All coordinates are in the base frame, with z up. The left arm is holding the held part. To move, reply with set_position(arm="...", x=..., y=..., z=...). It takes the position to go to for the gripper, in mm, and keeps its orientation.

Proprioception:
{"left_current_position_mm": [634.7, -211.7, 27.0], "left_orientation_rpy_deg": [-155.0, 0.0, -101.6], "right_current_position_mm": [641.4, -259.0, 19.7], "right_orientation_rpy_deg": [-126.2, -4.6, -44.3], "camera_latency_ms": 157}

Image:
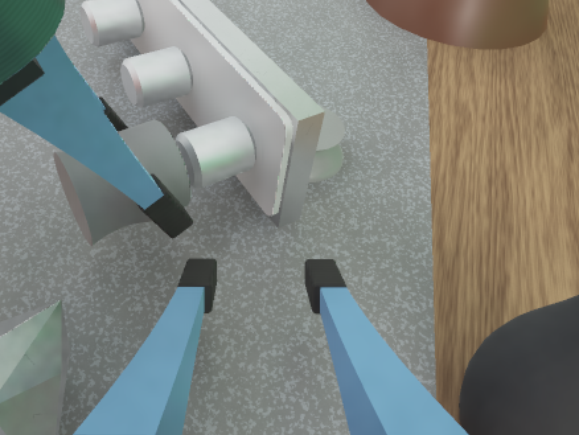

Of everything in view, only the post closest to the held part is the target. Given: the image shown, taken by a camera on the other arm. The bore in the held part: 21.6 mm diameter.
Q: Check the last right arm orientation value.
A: [-126.2, -4.6, -44.3]
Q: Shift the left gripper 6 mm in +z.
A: set_position(arm="left", x=634.7, y=-211.7, z=33.0)
